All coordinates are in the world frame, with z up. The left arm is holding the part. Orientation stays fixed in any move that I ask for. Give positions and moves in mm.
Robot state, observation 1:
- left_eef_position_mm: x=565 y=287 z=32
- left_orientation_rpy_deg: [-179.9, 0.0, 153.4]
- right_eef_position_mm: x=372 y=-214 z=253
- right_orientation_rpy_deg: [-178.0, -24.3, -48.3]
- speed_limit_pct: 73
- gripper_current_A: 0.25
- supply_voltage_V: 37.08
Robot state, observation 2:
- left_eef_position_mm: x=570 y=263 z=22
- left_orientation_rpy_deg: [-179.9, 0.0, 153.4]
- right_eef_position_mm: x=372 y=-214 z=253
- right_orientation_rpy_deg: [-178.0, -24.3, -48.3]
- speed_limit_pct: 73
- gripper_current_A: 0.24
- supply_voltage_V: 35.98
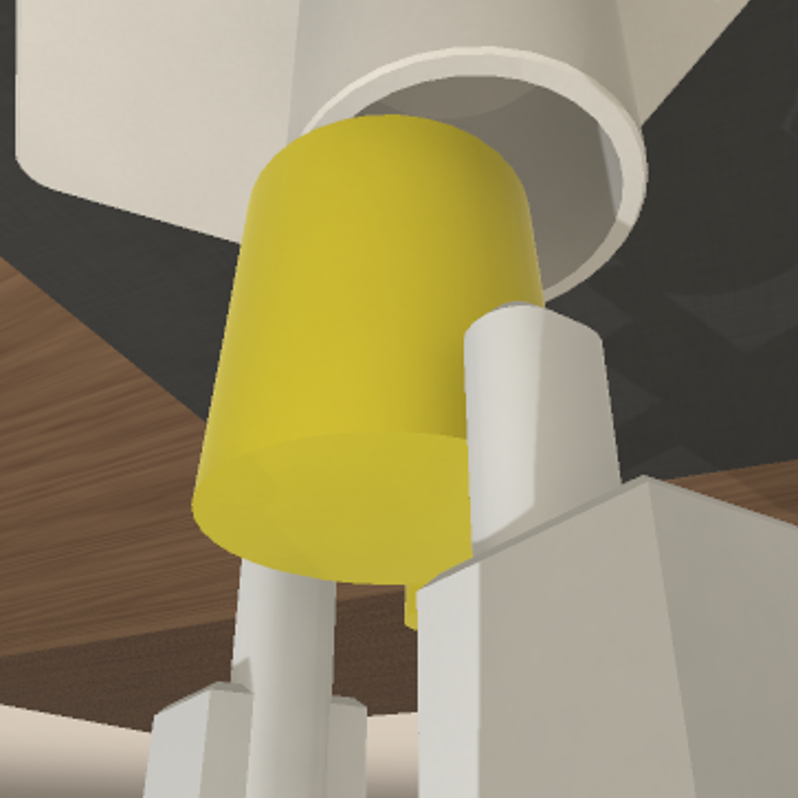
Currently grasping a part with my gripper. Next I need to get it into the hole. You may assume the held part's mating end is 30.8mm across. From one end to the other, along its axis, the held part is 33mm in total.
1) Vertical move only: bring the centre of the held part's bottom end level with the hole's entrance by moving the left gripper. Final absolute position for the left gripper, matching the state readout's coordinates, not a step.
x=570 y=263 z=22
